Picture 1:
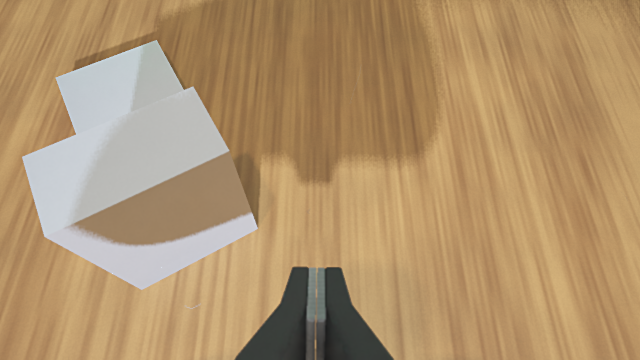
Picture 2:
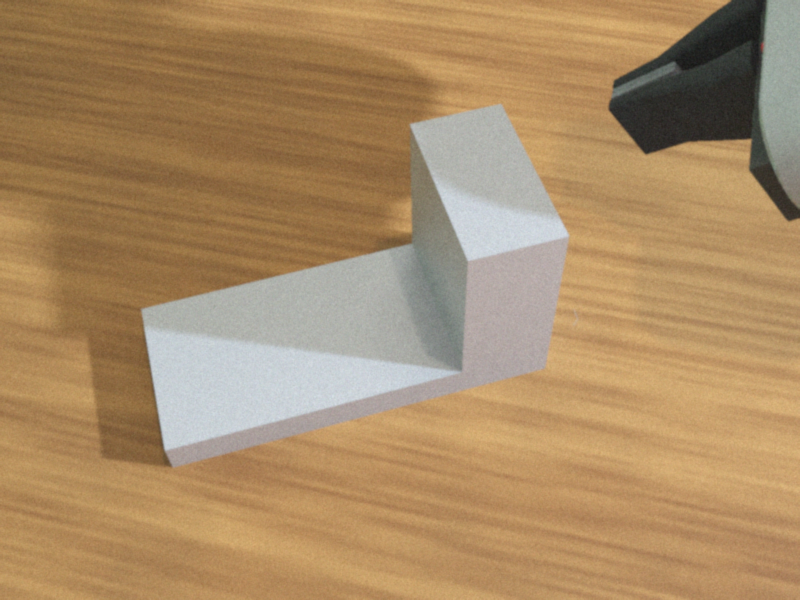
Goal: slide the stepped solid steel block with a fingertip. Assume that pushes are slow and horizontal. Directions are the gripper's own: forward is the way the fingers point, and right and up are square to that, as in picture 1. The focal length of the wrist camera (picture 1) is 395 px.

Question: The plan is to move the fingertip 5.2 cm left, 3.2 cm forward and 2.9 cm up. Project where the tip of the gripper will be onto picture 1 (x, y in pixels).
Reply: [171, 170]

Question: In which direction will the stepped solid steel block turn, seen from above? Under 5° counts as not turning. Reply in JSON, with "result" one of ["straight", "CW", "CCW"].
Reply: {"result": "straight"}

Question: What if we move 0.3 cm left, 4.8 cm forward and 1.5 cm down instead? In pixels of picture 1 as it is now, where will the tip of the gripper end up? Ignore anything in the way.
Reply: [310, 256]

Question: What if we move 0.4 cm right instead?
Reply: [329, 299]
